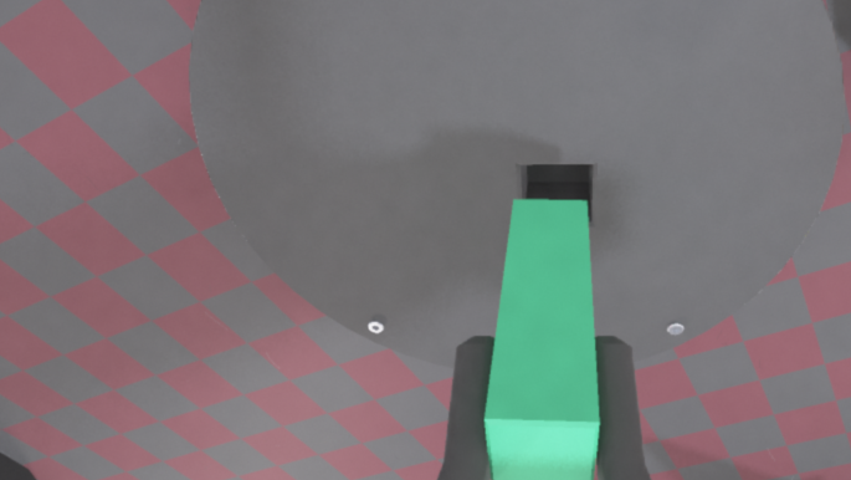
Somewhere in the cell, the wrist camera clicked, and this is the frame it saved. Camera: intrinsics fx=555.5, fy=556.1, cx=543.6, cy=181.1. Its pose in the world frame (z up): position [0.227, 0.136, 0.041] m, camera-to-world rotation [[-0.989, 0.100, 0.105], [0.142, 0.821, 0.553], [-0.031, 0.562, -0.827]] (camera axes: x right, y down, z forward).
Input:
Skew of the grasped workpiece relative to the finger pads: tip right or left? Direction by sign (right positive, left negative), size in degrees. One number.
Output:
+2

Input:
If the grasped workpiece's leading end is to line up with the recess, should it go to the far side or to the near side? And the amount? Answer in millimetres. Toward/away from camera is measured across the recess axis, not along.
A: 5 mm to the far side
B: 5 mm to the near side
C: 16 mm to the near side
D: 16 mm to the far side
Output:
A

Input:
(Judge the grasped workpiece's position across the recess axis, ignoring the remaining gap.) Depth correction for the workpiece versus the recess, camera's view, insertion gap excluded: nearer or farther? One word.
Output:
farther

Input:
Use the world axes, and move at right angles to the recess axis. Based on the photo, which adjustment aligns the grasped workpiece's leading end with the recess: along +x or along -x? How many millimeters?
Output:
-x, 1 mm

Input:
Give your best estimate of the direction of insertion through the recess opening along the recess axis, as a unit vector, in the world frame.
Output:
[0.00, 0.00, -1.00]

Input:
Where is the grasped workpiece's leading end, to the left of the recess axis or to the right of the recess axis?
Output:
Left

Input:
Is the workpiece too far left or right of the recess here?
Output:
left

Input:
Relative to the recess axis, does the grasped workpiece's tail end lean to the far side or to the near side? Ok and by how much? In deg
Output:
0 deg

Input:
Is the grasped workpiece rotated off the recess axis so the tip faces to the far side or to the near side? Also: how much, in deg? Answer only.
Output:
0 deg

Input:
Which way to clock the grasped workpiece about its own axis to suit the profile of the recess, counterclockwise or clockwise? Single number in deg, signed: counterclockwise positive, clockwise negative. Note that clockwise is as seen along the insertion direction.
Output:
+1

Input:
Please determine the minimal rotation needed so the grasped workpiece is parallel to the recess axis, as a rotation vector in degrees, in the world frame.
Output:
[0, 0, 0]

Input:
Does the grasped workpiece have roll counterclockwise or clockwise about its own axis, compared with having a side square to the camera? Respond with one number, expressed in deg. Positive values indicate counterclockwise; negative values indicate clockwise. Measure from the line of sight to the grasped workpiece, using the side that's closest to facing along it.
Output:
+1
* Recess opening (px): [557, 196]
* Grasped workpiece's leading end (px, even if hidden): [550, 227]
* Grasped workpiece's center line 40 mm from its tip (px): [543, 401]
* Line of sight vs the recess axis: 36 deg
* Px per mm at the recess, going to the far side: 3.5
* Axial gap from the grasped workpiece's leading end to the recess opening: 18 mm
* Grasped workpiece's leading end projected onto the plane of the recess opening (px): [551, 178]
